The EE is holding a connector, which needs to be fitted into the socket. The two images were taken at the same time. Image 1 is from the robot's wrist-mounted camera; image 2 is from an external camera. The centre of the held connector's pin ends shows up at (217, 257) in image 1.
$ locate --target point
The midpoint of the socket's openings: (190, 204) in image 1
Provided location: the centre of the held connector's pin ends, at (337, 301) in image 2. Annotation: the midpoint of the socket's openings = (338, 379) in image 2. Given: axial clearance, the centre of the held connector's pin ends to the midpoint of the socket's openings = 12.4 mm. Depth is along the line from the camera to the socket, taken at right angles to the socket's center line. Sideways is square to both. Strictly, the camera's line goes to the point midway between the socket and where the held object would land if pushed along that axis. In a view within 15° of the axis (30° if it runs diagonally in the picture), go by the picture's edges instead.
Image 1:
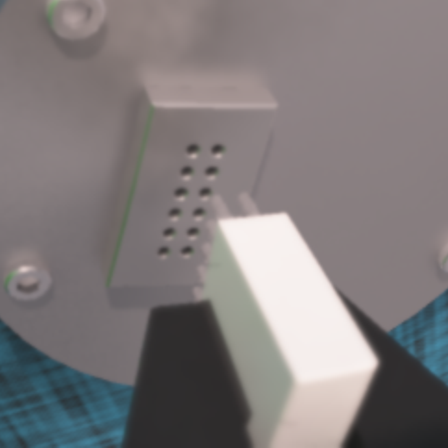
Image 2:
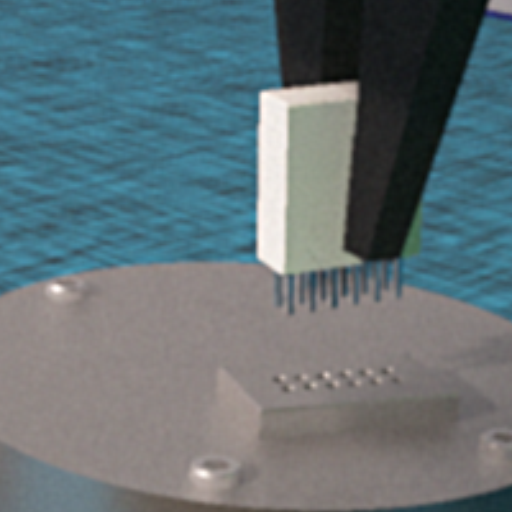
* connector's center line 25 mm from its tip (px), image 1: (285, 405)
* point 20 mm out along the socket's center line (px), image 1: (232, 307)
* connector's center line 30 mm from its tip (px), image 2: (344, 98)
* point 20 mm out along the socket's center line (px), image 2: (350, 250)
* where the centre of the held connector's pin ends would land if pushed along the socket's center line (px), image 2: (330, 380)
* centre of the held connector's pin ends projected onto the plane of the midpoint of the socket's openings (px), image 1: (191, 196)

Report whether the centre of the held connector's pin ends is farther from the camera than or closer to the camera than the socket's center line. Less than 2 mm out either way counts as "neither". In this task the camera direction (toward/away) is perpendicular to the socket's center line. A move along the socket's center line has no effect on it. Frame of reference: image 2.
neither

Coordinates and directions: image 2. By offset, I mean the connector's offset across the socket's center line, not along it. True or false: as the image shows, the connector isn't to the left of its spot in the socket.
False

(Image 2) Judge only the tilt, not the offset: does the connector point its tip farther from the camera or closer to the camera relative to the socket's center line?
farther

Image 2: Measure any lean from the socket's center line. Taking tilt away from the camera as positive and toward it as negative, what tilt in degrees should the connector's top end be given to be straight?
+2°

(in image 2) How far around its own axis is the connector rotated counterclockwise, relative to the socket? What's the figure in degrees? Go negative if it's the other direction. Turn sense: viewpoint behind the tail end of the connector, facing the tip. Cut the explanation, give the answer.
5

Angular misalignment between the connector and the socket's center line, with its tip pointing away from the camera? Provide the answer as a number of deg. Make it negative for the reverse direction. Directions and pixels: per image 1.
3

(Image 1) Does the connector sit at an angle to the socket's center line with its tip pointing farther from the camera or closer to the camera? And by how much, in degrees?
farther, 3°
